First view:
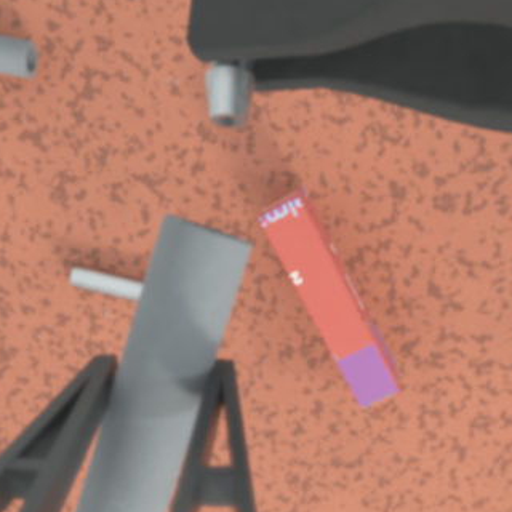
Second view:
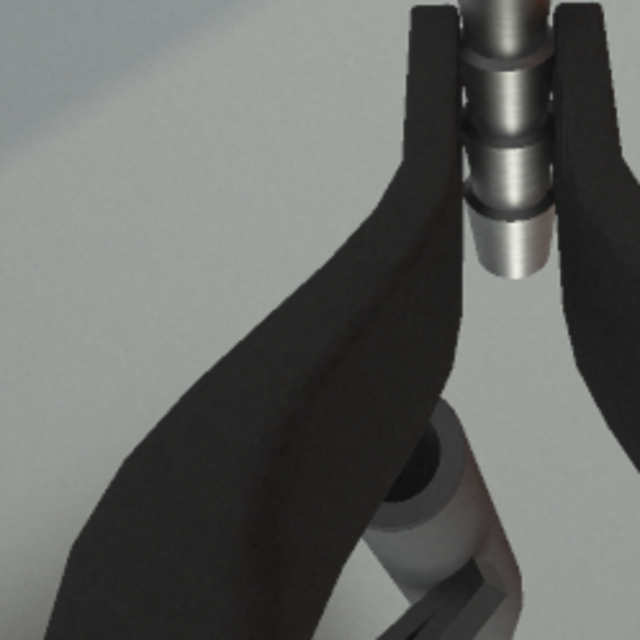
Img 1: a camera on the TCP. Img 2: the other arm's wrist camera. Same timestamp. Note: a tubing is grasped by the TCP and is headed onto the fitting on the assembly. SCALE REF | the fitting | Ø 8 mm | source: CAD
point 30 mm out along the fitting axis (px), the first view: (220, 309)
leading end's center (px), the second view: (394, 453)

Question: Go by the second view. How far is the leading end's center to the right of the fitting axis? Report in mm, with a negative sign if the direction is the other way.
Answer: -11.6

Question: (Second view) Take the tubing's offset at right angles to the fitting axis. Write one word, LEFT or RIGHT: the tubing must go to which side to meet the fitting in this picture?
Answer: RIGHT
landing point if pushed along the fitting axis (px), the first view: (215, 88)

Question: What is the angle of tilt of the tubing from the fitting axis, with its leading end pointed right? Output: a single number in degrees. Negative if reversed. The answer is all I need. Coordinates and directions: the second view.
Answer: -6.3

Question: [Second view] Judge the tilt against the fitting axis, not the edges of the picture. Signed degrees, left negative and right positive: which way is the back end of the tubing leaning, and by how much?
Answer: +6.3°
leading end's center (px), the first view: (209, 228)
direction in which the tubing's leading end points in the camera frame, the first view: [0.33, -0.93, -0.18]
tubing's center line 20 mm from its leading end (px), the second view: (428, 514)
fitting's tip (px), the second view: (513, 251)
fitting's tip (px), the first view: (228, 121)
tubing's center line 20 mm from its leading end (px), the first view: (168, 359)

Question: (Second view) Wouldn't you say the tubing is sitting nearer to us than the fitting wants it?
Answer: Yes

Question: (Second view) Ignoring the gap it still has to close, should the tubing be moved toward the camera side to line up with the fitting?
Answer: No
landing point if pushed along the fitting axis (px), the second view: (377, 292)

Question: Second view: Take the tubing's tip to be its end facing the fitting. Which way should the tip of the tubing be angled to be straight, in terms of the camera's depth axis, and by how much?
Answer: Away from the camera, 20.4°
